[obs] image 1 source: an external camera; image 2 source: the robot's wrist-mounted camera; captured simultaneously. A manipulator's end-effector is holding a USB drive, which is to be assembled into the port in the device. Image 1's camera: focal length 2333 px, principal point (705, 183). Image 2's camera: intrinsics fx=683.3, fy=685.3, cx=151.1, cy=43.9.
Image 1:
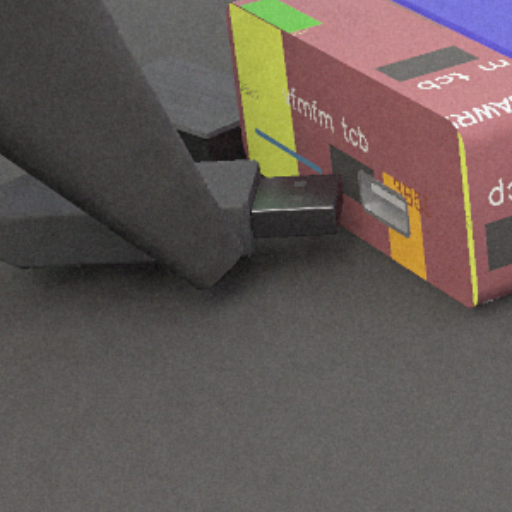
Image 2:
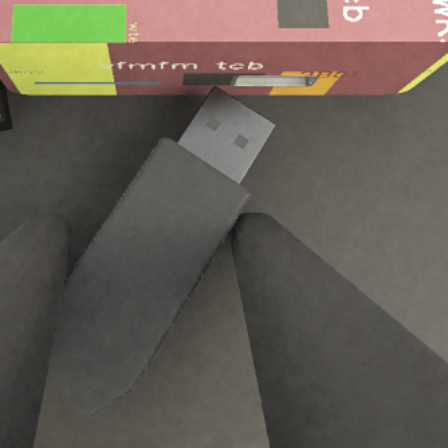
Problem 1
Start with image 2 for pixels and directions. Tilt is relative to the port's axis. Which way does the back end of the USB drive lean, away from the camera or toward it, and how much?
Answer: Toward the camera, 7.2 degrees.
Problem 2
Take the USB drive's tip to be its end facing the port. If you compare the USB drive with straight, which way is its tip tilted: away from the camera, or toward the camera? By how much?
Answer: Away from the camera, 7.2 degrees
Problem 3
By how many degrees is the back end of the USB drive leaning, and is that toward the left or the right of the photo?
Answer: 33.1°, toward the left.
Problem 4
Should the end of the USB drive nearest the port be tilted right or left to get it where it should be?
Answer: left
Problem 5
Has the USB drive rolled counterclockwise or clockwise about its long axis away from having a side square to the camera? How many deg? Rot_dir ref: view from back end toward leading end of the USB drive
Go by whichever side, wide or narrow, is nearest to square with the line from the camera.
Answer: 1.7° counterclockwise
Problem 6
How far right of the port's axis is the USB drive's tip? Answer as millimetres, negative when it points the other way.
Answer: -5.2
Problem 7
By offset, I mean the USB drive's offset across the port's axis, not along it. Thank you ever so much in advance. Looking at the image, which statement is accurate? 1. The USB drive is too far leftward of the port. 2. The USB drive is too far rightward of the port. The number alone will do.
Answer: 1
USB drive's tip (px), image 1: (339, 203)
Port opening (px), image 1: (384, 204)
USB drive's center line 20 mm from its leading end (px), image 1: (200, 210)
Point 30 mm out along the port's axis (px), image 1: (194, 266)
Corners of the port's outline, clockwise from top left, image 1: (360, 174), (404, 201), (408, 234), (364, 206)
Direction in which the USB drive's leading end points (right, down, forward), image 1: [1.00, -0.05, 0.05]
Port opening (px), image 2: (273, 81)
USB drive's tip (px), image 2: (243, 107)
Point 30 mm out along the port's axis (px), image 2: (285, 269)
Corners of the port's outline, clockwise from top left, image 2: (238, 76), (314, 76), (308, 85), (234, 85)
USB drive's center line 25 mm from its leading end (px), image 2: (161, 237)
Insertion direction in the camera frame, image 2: [0.00, -0.94, 0.33]
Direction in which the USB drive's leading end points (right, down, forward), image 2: [0.56, -0.78, 0.29]
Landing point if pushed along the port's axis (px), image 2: (242, 81)
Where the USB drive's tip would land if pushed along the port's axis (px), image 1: (366, 194)
